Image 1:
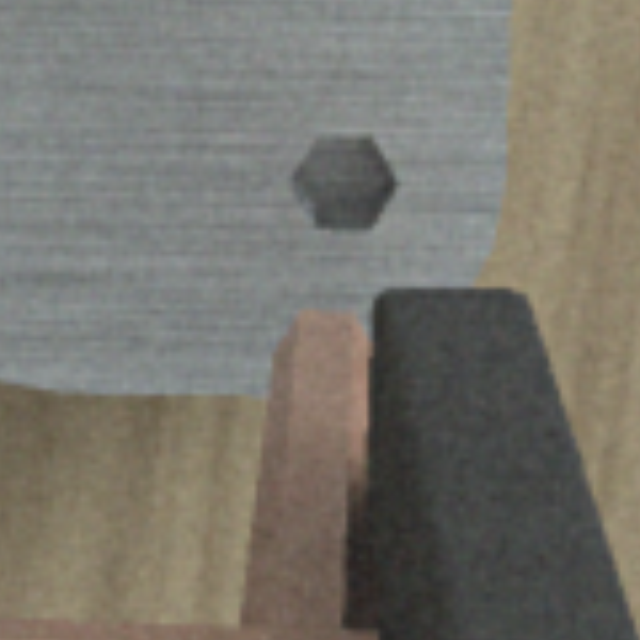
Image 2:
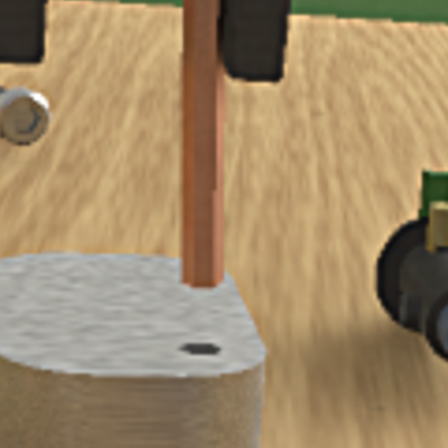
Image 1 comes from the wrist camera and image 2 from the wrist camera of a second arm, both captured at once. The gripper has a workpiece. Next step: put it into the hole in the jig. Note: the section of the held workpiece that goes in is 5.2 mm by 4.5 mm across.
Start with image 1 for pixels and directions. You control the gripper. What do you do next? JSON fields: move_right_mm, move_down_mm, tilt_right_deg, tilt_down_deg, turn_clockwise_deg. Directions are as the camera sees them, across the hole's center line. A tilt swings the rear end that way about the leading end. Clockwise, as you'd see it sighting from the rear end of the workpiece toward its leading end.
{"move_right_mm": 1.2, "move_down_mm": -6.6, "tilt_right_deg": 3, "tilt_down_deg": 0, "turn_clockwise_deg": 0}
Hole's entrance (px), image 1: (344, 183)
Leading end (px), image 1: (325, 353)
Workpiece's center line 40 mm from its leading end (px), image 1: (309, 608)
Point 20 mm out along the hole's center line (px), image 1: (360, 268)
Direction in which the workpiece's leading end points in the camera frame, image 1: [0.08, -0.17, 0.98]
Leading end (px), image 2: (201, 284)
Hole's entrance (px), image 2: (200, 348)
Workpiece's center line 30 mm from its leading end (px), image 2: (204, 41)
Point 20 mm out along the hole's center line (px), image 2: (209, 195)
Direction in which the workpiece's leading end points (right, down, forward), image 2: [-0.02, 0.95, 0.30]
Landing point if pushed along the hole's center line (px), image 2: (197, 364)
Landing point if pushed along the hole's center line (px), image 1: (319, 305)
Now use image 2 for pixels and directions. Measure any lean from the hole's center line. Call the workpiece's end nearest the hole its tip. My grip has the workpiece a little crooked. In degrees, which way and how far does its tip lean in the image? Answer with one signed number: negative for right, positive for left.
-3°
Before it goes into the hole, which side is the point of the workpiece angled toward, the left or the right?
It's angled toward the right.
